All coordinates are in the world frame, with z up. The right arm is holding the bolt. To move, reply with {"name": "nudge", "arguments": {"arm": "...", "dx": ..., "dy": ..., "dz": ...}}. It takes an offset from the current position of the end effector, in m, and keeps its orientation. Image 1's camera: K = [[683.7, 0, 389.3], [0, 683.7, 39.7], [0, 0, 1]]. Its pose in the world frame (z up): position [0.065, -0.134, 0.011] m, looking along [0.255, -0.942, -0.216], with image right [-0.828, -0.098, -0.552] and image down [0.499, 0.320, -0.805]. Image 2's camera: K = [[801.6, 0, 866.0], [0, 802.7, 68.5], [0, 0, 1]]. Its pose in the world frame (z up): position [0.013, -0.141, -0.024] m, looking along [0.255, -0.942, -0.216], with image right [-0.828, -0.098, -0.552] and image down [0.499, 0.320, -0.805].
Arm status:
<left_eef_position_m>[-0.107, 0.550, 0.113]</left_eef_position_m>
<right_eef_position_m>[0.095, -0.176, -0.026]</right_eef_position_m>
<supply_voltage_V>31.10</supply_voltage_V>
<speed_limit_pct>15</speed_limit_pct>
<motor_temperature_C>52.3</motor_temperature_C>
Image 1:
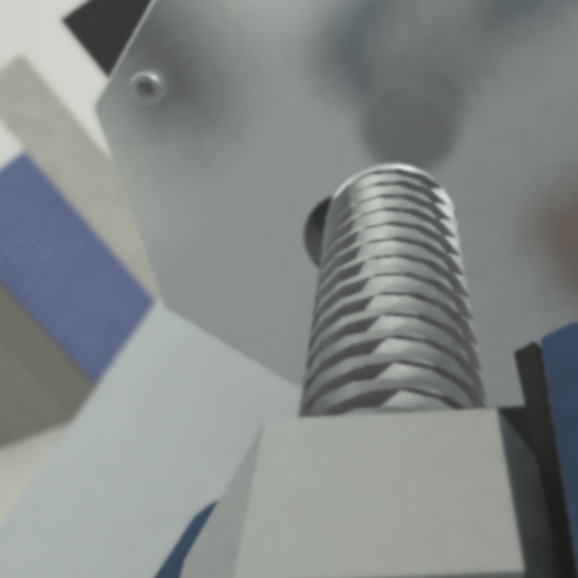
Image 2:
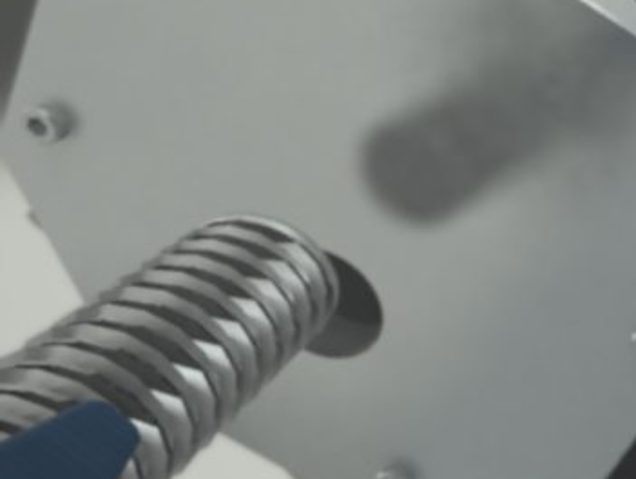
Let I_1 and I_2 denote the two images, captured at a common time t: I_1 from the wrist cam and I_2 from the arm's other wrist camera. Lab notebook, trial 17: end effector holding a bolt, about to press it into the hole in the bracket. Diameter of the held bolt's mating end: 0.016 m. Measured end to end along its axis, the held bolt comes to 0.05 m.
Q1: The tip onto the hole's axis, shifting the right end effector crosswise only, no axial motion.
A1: {"name": "nudge", "arguments": {"arm": "right", "dx": 0.012, "dy": 0.000, "dz": -0.007}}
